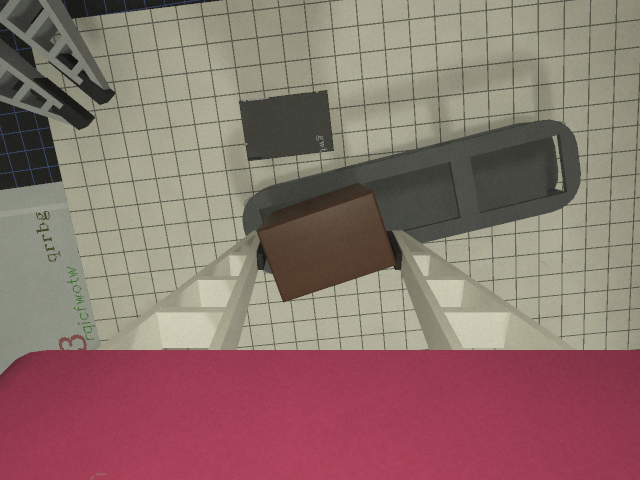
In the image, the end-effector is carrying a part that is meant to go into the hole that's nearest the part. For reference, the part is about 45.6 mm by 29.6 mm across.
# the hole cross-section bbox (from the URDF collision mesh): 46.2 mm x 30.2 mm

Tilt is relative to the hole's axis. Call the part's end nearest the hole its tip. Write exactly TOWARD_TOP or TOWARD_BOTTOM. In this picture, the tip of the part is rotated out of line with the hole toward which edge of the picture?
TOWARD_BOTTOM
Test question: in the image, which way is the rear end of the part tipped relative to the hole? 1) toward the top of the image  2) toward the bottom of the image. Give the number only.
1
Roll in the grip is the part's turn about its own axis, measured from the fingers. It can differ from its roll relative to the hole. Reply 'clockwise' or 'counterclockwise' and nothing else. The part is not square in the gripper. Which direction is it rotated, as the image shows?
counterclockwise
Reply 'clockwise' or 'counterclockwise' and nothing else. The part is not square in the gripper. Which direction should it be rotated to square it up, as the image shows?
clockwise
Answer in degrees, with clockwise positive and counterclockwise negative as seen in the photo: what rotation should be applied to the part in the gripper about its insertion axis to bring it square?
+19°
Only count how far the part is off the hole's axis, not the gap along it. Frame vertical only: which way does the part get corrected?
Toward the bottom
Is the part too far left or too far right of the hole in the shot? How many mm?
Right, 9 mm
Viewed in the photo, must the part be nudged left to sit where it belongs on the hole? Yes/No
Yes
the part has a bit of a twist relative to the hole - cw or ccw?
ccw
